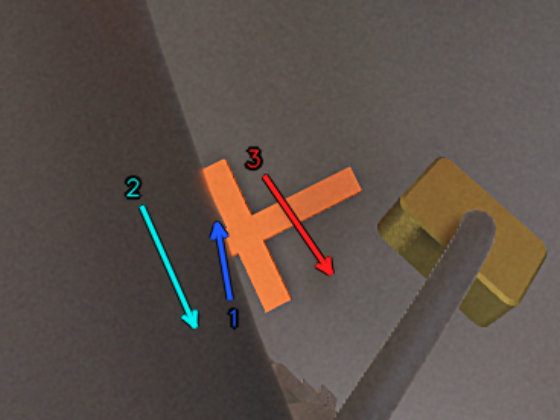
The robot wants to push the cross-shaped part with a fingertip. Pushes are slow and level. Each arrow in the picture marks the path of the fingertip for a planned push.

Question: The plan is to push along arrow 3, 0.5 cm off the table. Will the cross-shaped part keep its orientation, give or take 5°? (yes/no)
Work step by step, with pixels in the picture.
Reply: The push goes from (265, 177) to (330, 272).
In the picture, it goes mostly down.
The center of mass is at (246, 234).
The push's line passes right of the center of mass.
Pushing down, right of the center of mass, turns it clockwise.
Answer: no
